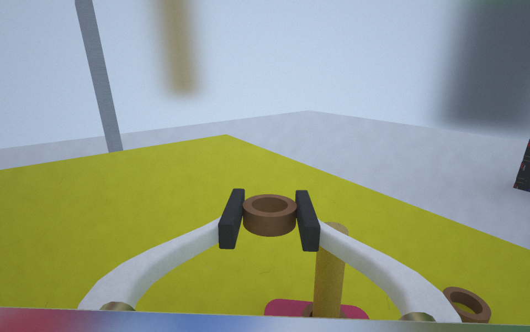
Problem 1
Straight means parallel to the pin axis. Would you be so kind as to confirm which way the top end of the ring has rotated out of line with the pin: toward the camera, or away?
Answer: Away

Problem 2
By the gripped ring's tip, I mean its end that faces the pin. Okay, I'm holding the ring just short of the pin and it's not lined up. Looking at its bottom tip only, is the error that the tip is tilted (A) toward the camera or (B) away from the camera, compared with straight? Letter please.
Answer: A

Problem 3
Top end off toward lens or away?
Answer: away

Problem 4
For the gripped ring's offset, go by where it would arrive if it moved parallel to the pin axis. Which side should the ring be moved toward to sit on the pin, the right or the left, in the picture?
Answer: right

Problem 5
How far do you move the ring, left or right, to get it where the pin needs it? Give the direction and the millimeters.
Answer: 25.5 mm right
